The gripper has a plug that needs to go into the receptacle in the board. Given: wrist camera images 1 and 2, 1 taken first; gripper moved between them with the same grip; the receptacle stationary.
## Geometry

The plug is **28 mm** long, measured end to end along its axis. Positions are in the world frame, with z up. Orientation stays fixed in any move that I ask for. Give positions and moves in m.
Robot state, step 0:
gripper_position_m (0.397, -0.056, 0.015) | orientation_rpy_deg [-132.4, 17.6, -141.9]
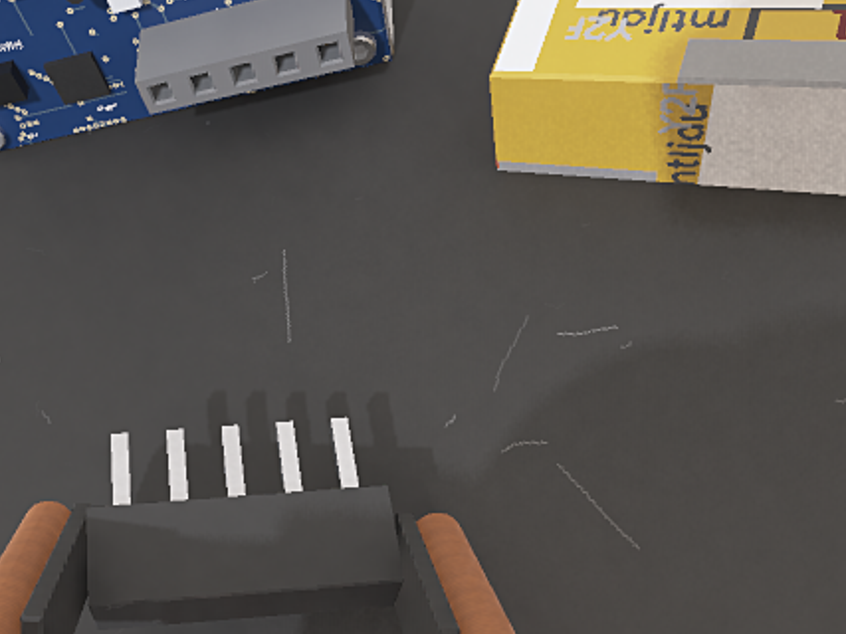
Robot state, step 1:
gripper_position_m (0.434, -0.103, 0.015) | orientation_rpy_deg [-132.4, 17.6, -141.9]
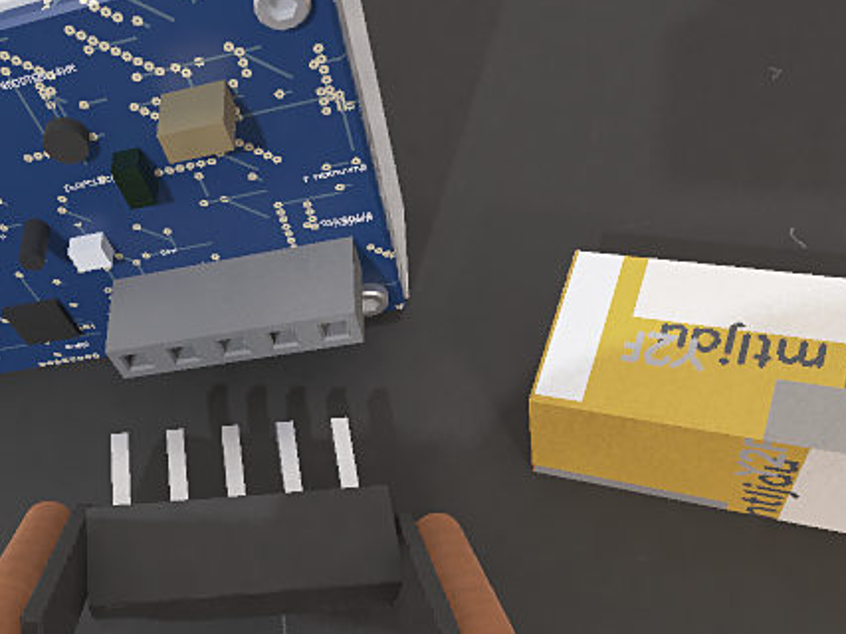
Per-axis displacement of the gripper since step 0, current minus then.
(0.037, -0.047, 0.000)
